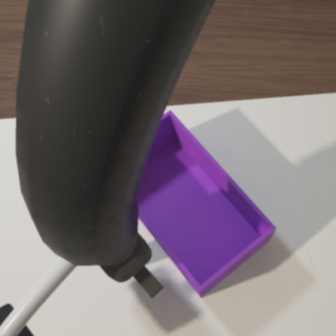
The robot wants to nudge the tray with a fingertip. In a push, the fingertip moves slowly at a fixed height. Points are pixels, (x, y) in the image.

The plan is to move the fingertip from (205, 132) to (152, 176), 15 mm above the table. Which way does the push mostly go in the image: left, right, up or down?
left

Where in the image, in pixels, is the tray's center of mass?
(185, 204)

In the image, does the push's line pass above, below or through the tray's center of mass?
Above it

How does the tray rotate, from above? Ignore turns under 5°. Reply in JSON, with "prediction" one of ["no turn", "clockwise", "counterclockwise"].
{"prediction": "counterclockwise"}
